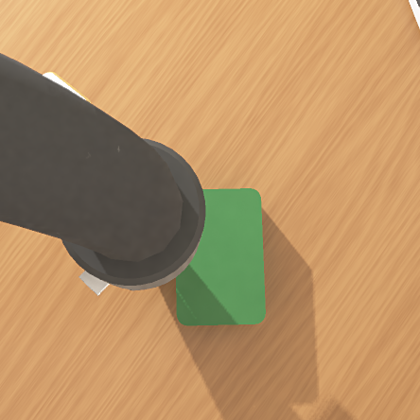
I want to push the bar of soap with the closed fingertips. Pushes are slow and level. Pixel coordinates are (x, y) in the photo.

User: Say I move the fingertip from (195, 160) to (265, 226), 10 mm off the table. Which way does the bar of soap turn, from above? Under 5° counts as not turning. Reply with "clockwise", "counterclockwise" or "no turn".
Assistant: clockwise
